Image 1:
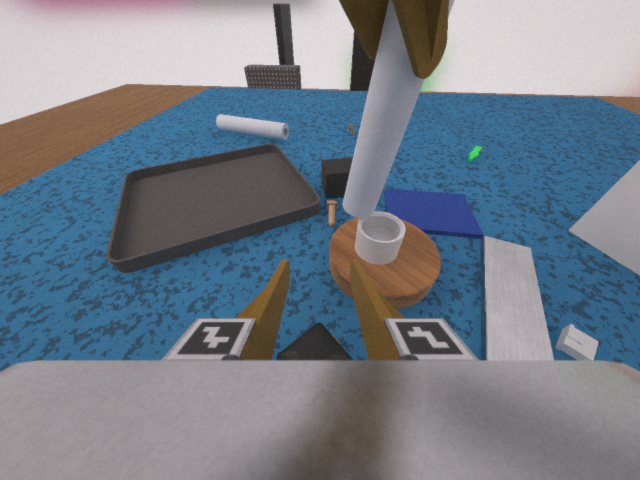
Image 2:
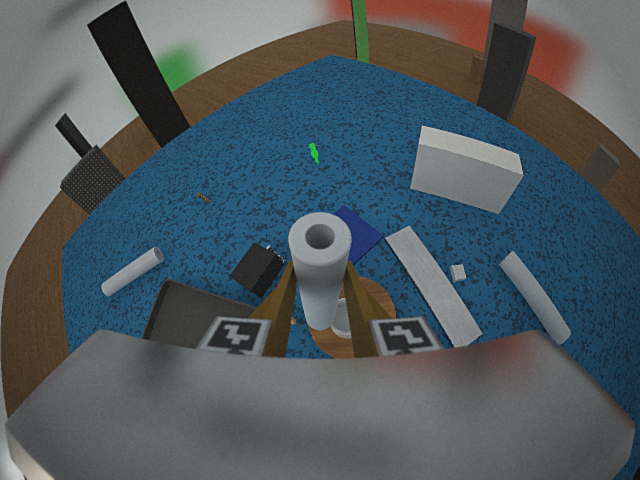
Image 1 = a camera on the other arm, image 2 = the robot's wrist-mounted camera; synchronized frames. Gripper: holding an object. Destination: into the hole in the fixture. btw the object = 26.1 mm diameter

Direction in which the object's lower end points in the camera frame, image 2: [0.00, 0.52, 0.85]
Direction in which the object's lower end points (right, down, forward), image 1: [-0.10, 0.63, 0.77]
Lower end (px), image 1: (358, 206)
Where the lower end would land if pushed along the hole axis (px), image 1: (358, 211)
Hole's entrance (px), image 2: (346, 316)
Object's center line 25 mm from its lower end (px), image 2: (319, 309)
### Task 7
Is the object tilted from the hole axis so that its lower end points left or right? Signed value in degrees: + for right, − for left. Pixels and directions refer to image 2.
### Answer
-8.1
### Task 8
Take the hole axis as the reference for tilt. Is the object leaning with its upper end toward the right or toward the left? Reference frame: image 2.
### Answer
Its upper end is leaning toward the right.
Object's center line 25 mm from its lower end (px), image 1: (366, 180)
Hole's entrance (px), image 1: (381, 225)
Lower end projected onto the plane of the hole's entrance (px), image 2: (320, 317)
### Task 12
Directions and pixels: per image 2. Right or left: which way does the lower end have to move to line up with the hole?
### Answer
Right
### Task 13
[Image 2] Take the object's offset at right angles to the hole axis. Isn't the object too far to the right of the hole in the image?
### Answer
No
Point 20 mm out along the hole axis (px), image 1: (386, 204)
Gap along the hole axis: 5.0 mm
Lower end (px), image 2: (319, 316)
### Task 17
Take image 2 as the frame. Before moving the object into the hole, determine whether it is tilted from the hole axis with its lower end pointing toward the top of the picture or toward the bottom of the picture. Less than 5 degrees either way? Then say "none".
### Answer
none
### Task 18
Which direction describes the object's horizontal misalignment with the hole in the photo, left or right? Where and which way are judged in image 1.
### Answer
Left
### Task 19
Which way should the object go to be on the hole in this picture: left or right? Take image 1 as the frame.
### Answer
right
